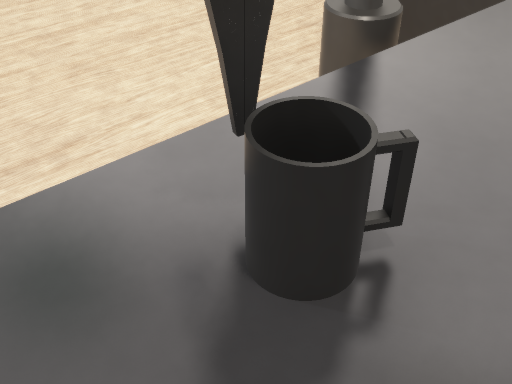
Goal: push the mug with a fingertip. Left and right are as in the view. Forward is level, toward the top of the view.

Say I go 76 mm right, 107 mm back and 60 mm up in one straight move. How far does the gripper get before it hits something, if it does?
About 45 mm
